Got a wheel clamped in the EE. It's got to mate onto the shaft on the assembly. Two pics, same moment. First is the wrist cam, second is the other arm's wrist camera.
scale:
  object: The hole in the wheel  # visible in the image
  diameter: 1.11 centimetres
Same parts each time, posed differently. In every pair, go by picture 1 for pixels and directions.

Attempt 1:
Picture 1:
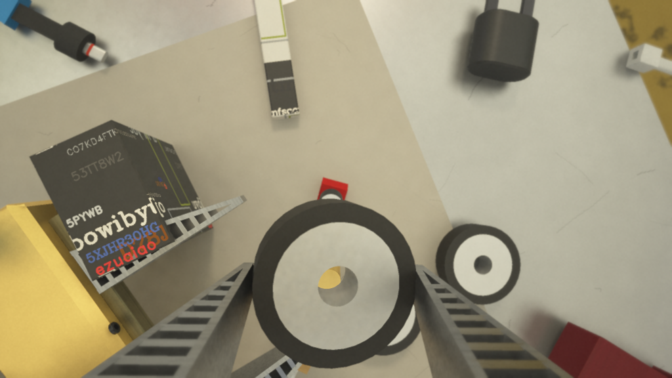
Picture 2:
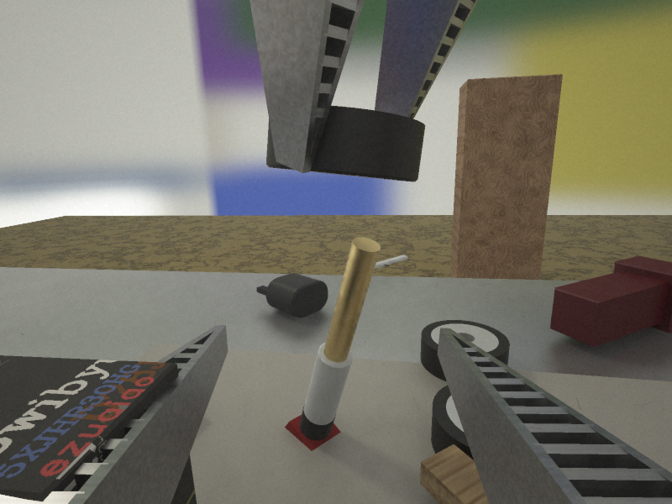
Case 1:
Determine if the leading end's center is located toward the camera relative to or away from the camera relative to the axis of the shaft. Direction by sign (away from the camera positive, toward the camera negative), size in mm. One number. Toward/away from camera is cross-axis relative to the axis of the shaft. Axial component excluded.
-14.0
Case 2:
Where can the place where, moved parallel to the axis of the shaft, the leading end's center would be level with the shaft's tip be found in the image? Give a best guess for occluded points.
(328, 245)
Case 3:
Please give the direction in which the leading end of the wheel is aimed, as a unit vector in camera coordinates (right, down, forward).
[-0.20, -0.05, 0.98]
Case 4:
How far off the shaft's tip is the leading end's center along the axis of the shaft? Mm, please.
17.7 mm

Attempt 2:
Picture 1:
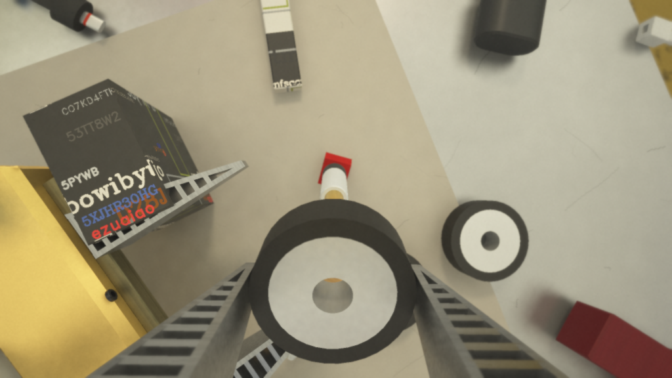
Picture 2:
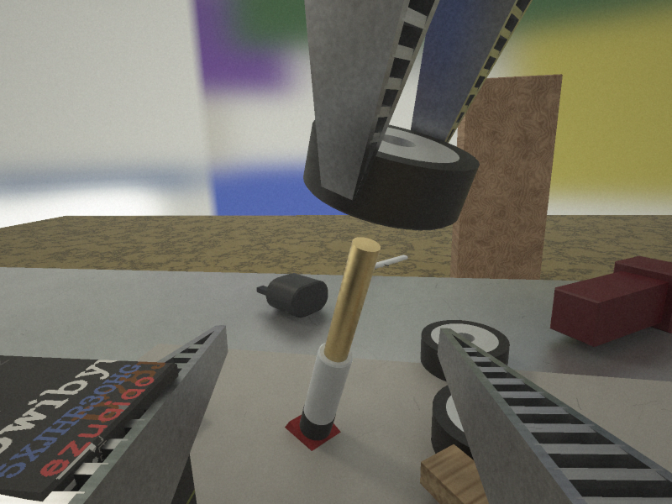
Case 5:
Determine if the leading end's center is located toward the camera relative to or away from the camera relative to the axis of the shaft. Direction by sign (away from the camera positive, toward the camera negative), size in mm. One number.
0.0
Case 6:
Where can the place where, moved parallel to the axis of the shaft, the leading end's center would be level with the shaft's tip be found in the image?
(333, 242)
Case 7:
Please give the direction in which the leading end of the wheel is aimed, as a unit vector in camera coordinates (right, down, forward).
[0.00, -0.31, 0.95]
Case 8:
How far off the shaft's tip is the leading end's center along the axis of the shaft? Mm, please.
16.7 mm

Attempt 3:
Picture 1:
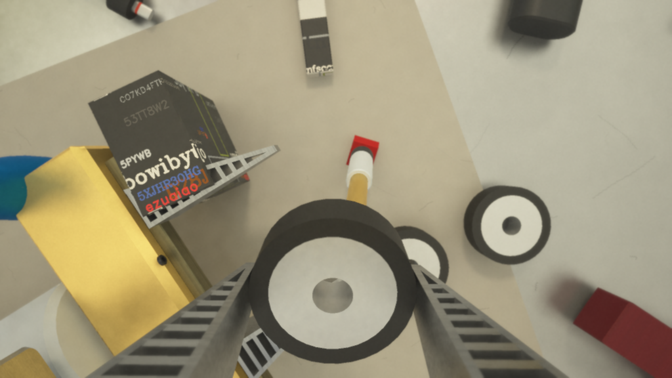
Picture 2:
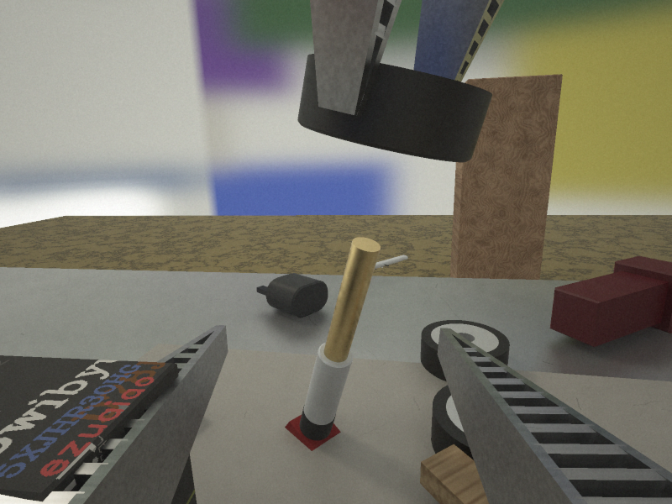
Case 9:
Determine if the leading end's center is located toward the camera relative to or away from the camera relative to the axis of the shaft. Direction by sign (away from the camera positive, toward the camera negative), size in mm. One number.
-0.9
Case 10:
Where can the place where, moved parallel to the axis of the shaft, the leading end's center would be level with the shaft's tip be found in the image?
(341, 220)
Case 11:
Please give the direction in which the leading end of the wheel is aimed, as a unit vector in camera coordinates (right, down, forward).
[0.00, -0.31, 0.95]
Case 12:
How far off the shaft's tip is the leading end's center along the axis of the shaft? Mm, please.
32.1 mm

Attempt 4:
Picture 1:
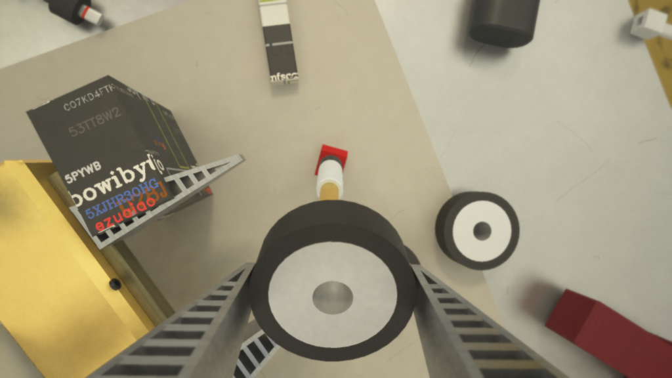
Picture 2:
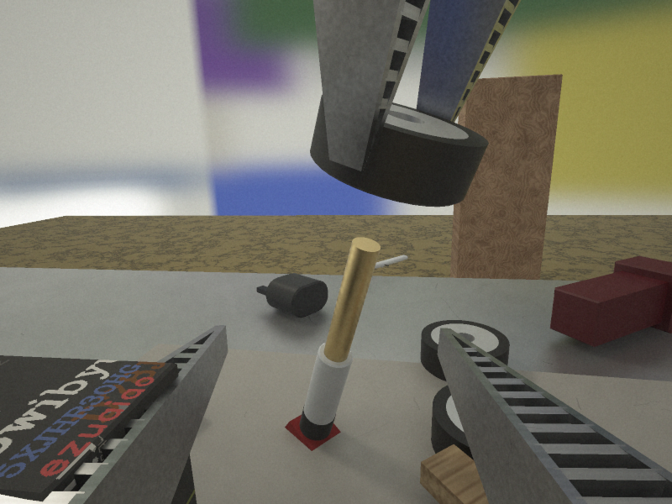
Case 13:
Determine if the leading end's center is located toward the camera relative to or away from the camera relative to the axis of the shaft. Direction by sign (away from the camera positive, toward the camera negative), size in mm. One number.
-0.9
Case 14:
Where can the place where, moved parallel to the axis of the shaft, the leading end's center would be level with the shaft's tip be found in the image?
(333, 232)
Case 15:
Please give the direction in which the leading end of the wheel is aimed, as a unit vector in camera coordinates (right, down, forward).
[0.00, -0.37, 0.93]
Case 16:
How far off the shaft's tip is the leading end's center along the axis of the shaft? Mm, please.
22.8 mm
